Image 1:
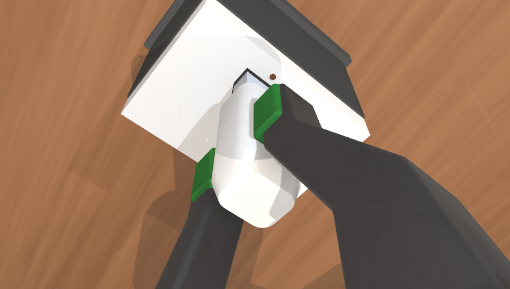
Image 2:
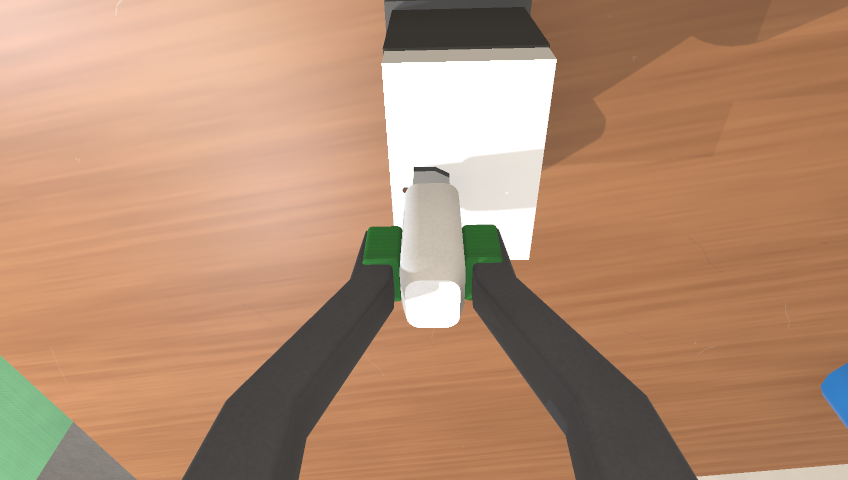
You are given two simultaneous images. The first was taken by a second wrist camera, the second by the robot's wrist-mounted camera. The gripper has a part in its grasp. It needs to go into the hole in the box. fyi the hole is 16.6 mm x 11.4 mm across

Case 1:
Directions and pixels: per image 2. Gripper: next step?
It's lined up and straight, so slide it straight in.
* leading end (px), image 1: [256, 98]
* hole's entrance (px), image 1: [255, 94]
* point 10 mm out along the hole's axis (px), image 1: [255, 110]
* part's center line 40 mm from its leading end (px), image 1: [256, 174]
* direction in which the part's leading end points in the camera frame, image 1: [0.00, -0.56, 0.83]
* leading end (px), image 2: [431, 193]
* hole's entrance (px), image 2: [431, 189]
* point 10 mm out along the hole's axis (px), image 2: [432, 206]
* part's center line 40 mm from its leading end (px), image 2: [432, 277]
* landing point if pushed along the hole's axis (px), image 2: [431, 189]
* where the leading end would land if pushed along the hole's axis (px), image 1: [256, 94]
